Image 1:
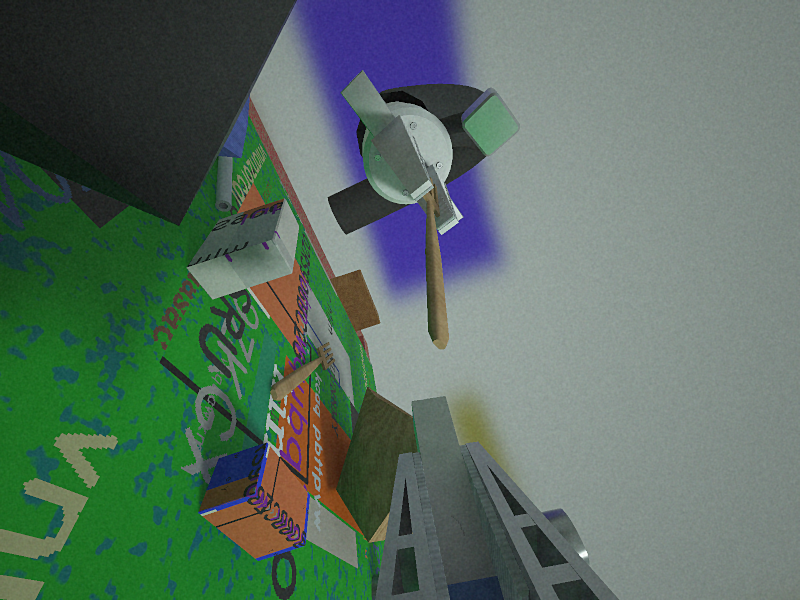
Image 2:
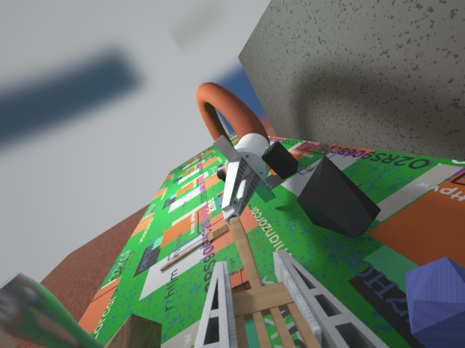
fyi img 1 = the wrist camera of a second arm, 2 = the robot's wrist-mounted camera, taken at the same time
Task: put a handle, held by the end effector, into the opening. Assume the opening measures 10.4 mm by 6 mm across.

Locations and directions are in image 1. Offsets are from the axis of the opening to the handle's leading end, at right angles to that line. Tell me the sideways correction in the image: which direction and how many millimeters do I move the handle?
Left, 7.9 mm

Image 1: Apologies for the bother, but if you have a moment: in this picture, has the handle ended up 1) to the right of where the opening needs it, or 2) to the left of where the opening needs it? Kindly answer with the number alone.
1

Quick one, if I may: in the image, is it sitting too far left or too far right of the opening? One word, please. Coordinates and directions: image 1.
right

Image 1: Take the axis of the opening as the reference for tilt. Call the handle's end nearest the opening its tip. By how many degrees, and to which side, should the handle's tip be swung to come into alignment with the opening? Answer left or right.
10 degrees, right

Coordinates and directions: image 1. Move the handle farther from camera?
Yes

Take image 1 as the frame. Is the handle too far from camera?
No

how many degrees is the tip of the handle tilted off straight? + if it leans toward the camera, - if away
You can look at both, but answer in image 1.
-3°

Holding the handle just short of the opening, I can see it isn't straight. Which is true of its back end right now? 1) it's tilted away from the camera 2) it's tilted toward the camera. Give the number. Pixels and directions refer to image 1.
2

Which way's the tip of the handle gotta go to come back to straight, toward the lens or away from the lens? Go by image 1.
Toward
